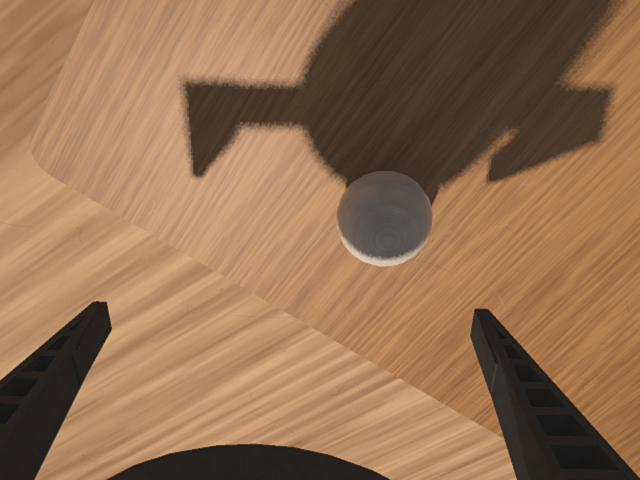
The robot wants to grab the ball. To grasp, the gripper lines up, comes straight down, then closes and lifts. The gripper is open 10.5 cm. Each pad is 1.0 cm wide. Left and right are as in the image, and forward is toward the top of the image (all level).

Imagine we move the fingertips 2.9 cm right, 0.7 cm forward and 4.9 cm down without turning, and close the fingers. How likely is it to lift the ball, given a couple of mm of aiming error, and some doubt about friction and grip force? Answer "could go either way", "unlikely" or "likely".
likely

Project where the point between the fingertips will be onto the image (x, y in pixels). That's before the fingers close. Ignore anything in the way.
(380, 222)

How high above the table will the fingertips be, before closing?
2.0 cm

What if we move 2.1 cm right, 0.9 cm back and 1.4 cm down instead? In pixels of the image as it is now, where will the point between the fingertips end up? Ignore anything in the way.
(359, 317)
